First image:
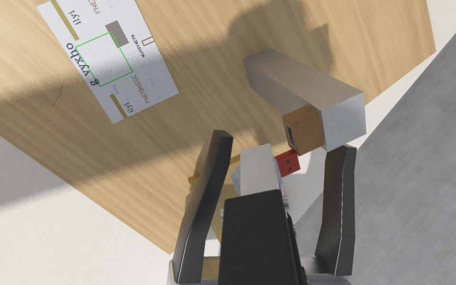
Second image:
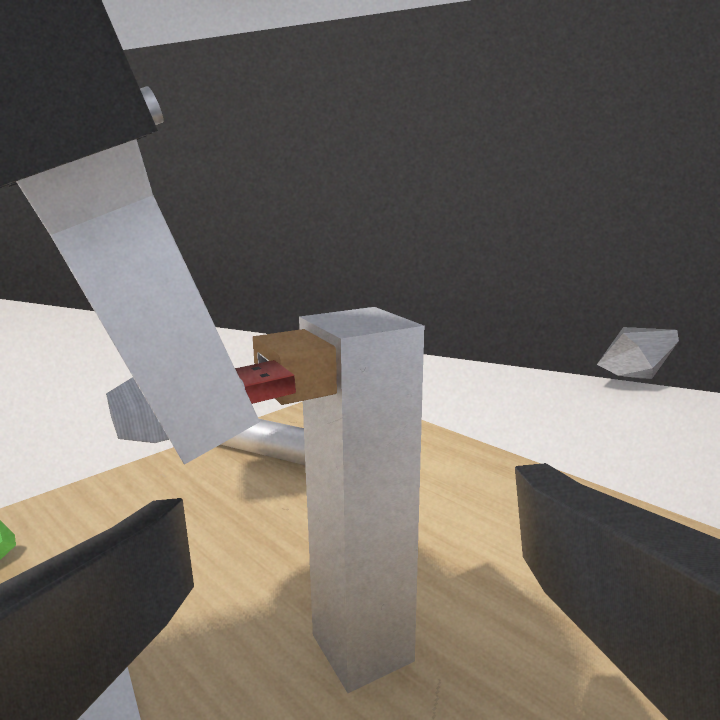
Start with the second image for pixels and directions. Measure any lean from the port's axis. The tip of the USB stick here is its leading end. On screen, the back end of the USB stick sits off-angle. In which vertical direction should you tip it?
Up
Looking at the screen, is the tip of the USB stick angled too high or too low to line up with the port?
Too high
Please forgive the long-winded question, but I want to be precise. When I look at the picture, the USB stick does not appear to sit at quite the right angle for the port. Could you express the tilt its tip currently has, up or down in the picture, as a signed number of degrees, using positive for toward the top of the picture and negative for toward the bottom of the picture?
+3°
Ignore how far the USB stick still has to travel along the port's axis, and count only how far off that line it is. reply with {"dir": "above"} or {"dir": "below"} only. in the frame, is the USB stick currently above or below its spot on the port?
{"dir": "below"}
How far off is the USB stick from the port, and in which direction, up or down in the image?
2.3 mm down
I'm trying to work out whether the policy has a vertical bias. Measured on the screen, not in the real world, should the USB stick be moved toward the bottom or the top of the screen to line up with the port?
Top
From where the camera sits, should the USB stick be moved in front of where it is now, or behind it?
behind
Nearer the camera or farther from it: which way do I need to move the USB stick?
Farther from it.
